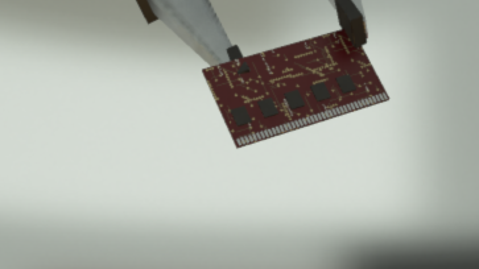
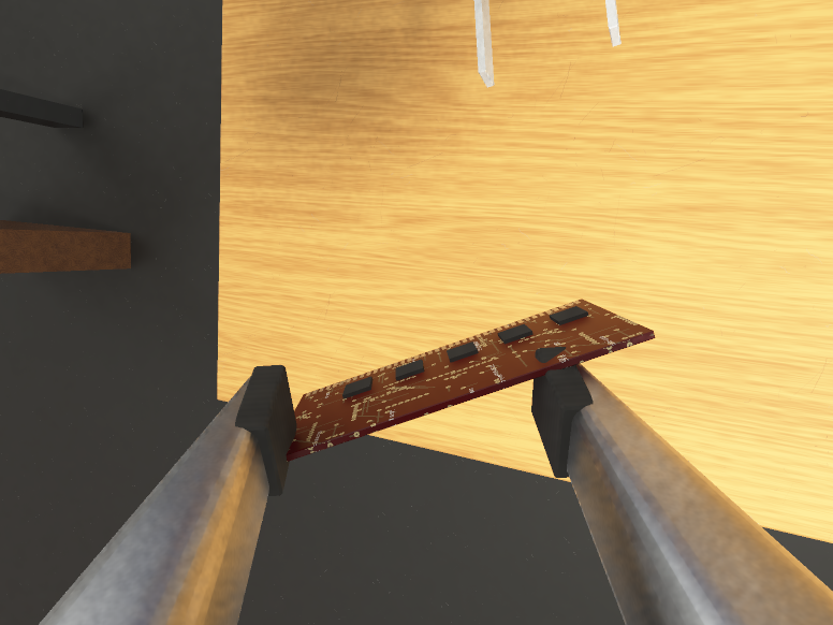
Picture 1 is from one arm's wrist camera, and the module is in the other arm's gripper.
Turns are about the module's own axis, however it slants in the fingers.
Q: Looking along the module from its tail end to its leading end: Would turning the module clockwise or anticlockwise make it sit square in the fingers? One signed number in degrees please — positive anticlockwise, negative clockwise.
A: -15.7
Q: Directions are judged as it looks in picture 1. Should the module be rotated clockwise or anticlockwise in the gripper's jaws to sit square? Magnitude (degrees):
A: anticlockwise, 15.7°
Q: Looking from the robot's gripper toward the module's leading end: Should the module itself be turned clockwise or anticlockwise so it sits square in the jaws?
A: clockwise
